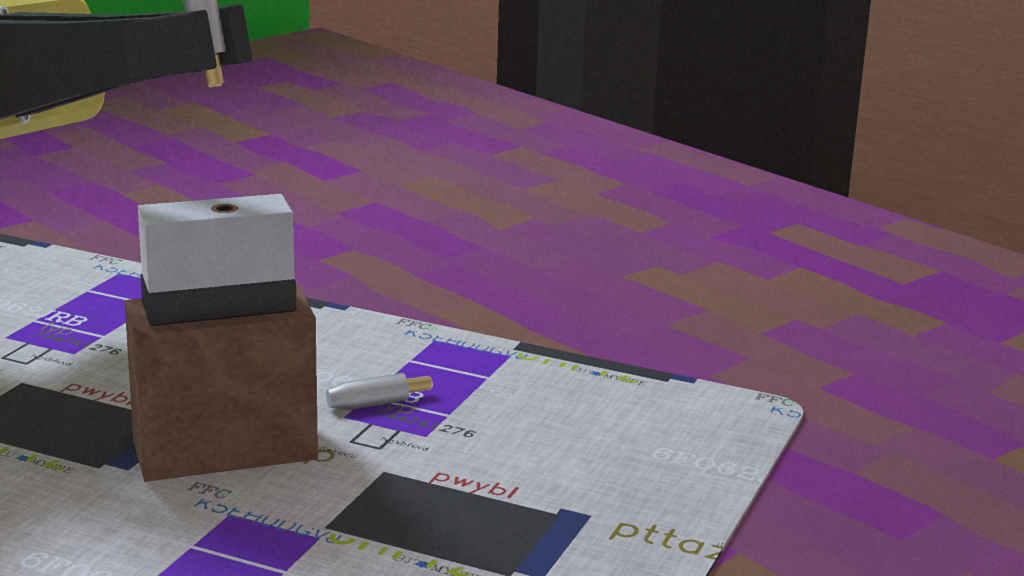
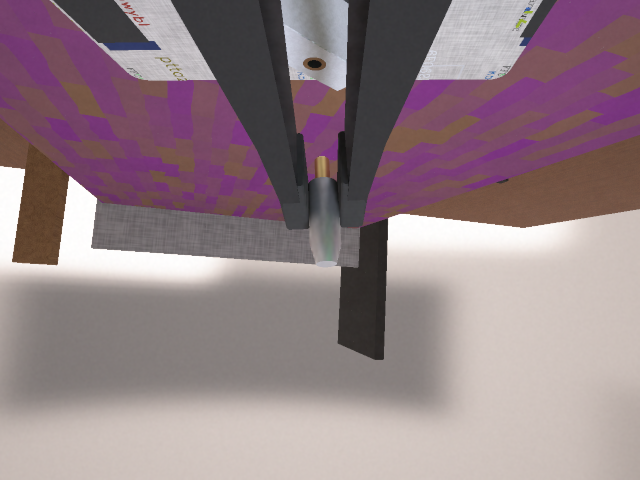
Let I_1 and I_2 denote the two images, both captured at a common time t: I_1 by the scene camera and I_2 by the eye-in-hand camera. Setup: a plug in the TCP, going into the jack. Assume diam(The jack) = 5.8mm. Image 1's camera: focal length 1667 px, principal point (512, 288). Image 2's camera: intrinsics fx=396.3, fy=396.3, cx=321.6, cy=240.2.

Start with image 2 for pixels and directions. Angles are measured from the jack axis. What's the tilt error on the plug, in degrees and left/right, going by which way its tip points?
5° left
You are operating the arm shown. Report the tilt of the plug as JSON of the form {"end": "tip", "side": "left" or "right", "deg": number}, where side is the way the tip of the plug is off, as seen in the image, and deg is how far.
{"end": "tip", "side": "left", "deg": 5}
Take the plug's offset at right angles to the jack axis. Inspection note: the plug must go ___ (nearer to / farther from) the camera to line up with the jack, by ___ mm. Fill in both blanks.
Farther from, 5.8 mm
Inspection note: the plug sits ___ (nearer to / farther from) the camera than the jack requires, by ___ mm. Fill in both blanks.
Nearer to, 5.8 mm
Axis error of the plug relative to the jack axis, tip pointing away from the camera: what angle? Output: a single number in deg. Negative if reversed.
15
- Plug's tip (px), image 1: (215, 86)
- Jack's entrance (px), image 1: (224, 208)
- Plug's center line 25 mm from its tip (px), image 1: (202, 11)
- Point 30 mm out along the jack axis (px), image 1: (221, 123)
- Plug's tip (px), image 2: (321, 158)
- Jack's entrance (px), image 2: (314, 64)
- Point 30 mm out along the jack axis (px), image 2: (310, 136)
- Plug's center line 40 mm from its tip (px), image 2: (326, 260)
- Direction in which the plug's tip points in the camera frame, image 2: [-0.04, -0.93, 0.37]
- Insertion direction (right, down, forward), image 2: [0.05, -0.99, 0.12]
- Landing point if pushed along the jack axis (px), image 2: (327, 56)
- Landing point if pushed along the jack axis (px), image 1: (220, 201)
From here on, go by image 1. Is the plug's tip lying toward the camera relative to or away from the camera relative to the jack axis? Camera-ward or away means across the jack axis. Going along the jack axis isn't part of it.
Away
